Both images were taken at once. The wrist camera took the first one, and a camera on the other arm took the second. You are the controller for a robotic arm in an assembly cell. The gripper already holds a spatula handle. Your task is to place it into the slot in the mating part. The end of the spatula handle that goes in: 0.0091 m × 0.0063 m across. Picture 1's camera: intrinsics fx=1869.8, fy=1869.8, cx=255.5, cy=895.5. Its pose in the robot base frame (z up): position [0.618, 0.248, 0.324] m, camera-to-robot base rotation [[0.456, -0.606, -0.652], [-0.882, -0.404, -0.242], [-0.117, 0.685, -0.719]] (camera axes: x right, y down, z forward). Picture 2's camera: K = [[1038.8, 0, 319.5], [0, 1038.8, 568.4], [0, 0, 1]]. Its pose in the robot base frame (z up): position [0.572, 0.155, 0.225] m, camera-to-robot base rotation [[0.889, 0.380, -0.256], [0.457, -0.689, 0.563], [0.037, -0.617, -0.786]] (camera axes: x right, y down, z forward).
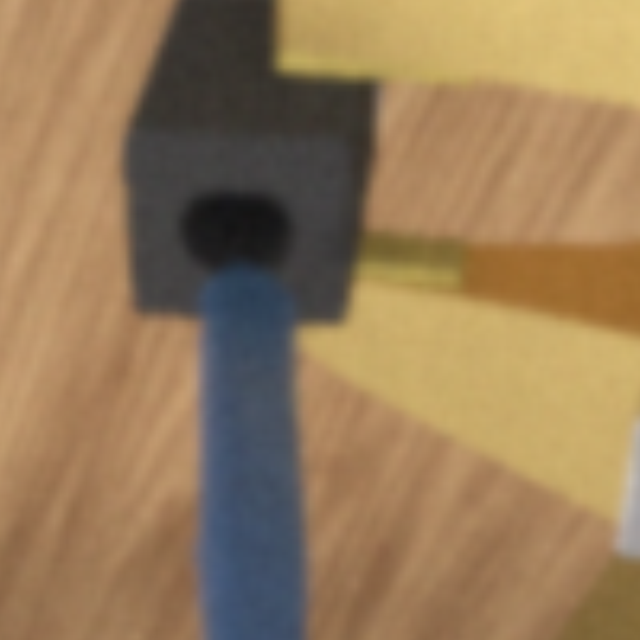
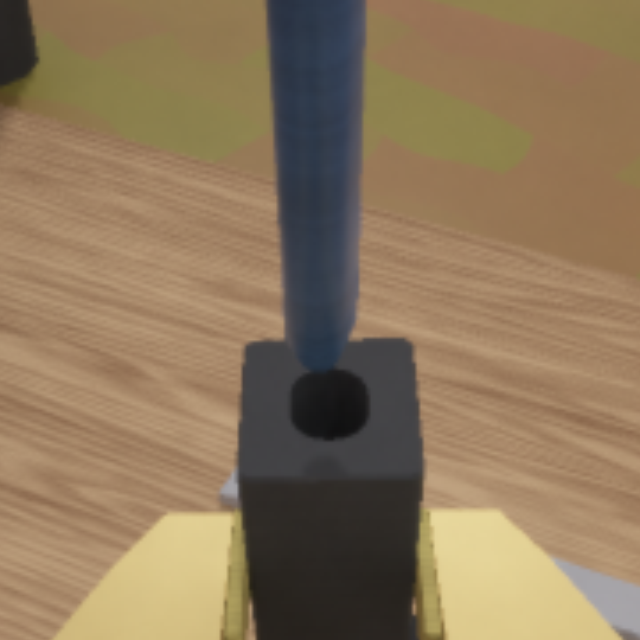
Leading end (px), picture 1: [247, 286]
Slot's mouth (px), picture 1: [237, 233]
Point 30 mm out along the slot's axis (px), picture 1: [193, 398]
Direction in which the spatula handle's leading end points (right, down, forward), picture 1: [-0.01, -0.72, 0.69]
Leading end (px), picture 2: [321, 352]
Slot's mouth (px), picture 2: [329, 403]
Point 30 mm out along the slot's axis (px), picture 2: [325, 145]
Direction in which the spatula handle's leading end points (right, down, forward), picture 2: [0.01, 0.51, 0.86]
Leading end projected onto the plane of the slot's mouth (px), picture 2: [323, 416]
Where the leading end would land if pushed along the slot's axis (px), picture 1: [259, 241]
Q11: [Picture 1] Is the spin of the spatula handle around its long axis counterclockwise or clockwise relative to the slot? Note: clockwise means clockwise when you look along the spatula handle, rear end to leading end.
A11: Clockwise
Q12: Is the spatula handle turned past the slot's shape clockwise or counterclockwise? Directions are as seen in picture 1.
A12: clockwise
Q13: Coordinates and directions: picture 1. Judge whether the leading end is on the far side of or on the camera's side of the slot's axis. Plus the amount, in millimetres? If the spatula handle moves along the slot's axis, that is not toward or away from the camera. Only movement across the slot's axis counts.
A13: 0 mm
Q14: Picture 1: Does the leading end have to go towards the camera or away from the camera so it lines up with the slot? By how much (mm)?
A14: 0 mm
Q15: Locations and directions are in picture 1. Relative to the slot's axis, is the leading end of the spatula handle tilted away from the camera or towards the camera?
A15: Away
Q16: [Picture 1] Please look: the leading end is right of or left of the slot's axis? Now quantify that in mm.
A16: 2 mm right
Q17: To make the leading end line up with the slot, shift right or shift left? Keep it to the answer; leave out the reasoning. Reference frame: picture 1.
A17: Left
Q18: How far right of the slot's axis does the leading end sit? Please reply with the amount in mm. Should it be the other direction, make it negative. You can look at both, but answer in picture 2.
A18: -1
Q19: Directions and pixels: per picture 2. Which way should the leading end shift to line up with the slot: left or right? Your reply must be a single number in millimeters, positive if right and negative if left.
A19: 1
